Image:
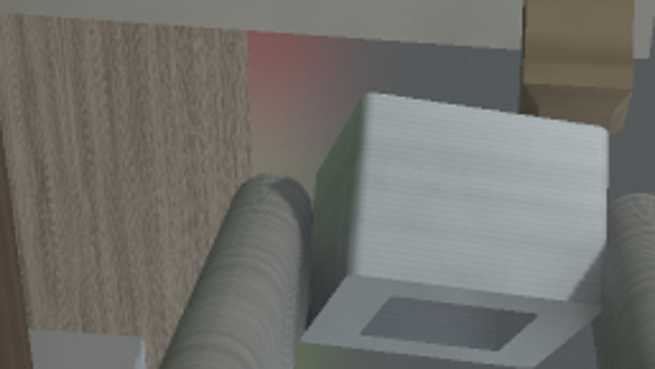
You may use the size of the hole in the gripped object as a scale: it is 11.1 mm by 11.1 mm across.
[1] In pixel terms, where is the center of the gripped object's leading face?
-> x=457, y=151
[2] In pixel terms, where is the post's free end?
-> x=573, y=122
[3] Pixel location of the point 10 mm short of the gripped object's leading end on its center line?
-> x=449, y=276
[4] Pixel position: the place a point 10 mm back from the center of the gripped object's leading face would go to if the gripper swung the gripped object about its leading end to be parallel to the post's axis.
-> x=449, y=276
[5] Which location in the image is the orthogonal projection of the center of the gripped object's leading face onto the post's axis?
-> x=572, y=182
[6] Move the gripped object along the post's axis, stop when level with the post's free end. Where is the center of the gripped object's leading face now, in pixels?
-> x=460, y=90
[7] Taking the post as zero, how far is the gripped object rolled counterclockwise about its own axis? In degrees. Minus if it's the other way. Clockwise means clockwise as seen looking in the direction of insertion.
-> -14
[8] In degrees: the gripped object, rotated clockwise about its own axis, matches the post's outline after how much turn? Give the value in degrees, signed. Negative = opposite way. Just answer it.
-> -14
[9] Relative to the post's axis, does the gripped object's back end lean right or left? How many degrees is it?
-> 0 deg
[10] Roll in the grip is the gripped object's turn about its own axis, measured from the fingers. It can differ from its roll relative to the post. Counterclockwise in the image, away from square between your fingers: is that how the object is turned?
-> No
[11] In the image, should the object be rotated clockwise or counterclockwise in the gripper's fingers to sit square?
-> counterclockwise
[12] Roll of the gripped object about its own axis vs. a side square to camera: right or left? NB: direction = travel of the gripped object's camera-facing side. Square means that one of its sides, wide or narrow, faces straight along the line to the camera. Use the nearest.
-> right
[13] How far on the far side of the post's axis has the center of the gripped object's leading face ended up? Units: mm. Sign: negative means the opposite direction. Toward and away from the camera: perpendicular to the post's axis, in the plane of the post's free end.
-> -5.8
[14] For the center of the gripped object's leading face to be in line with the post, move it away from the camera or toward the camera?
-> away
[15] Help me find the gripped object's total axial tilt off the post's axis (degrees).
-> 0 deg
